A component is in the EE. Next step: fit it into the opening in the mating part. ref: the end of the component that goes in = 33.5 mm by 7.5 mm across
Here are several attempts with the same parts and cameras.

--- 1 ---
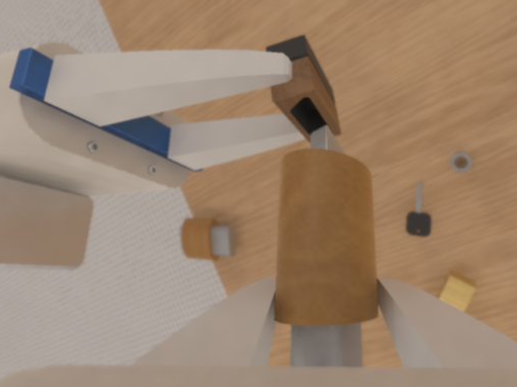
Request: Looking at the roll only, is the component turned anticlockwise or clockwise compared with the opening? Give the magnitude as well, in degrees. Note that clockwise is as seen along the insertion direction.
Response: clockwise, 1.2°
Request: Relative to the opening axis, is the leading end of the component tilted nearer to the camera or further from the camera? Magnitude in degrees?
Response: nearer, 1.4°
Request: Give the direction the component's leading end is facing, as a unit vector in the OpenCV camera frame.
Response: [0.01, -0.95, 0.33]

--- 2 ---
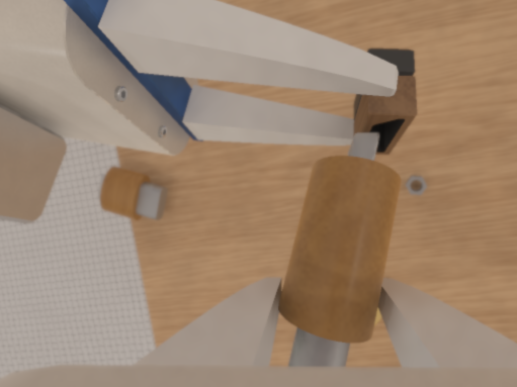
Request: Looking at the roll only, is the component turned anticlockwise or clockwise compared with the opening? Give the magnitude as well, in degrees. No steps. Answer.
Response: 0.0°
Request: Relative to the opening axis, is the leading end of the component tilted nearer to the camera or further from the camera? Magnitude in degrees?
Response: nearer, 1.4°
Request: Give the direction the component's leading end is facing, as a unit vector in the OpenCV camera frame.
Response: [0.24, -0.94, 0.23]

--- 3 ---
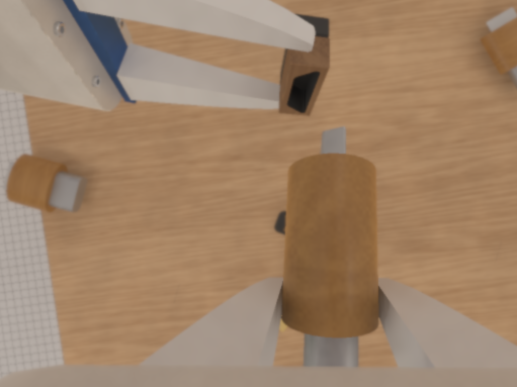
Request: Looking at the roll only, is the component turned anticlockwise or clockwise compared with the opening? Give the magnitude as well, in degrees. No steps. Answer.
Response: anticlockwise, 10.5°
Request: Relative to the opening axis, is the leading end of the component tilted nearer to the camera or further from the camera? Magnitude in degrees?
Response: nearer, 5.2°
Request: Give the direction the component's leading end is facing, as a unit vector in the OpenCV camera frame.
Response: [0.03, -0.97, 0.25]
